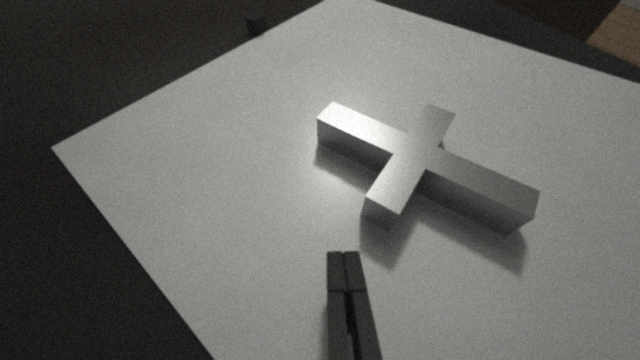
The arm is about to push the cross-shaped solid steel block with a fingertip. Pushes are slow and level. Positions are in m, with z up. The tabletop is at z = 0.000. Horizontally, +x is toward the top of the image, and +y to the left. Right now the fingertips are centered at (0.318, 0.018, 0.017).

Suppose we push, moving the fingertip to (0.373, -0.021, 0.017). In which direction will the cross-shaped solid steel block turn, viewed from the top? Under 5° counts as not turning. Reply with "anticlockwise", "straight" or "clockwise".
straight
